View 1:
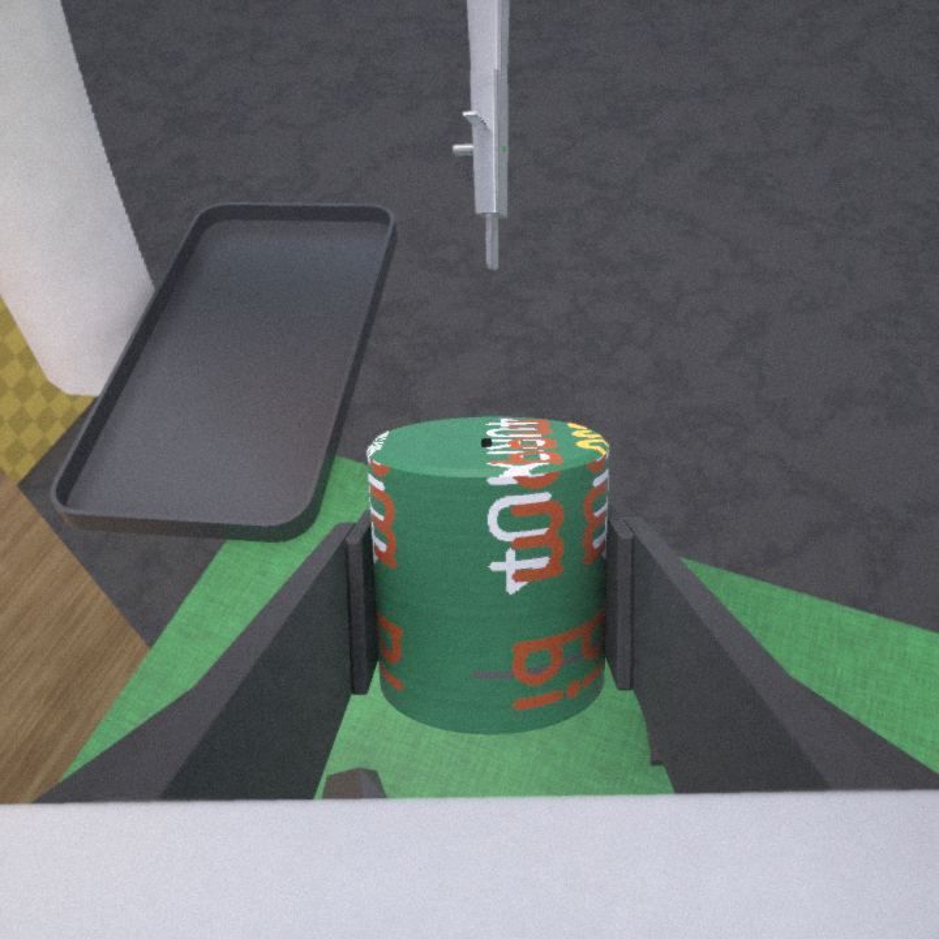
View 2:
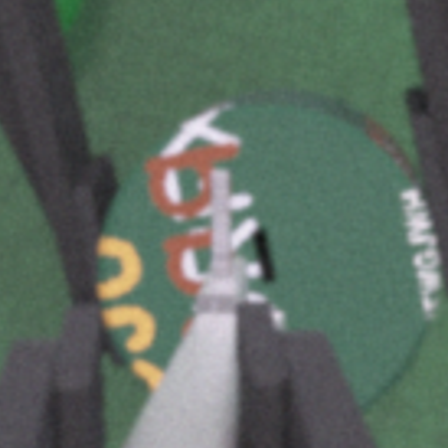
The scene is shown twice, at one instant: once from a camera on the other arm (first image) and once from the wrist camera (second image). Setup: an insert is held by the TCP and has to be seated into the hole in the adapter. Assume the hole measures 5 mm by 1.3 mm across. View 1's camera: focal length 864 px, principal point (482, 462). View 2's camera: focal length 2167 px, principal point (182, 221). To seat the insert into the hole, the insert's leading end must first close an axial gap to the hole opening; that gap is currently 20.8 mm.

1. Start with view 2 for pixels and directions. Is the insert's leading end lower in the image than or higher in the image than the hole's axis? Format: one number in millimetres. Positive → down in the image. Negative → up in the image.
-0.4
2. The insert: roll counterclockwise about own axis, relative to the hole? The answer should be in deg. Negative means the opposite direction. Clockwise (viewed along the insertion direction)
-11
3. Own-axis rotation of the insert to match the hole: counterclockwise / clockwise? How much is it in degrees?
11 deg counterclockwise
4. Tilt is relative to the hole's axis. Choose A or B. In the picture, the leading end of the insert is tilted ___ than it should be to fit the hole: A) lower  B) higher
B
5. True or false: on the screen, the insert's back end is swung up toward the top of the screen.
False
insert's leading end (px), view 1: (492, 268)
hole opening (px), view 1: (486, 442)
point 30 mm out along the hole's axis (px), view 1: (481, 185)
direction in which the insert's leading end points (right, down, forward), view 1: [0.02, 0.99, 0.17]
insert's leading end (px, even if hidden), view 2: (234, 282)
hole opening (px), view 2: (263, 255)
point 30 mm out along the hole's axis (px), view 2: (241, 304)
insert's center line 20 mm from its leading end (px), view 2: (219, 345)
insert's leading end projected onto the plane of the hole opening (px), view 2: (250, 251)
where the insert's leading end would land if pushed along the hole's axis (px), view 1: (495, 443)
